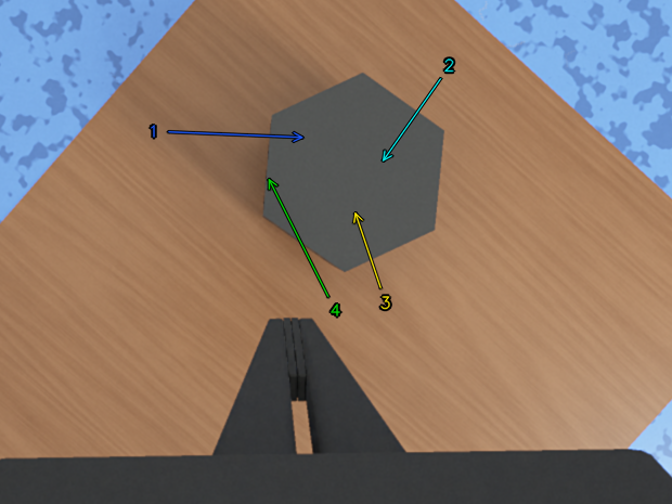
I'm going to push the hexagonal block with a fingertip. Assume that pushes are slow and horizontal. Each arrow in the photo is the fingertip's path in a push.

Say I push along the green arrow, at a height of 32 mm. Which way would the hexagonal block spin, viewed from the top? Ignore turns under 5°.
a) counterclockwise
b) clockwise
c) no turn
b
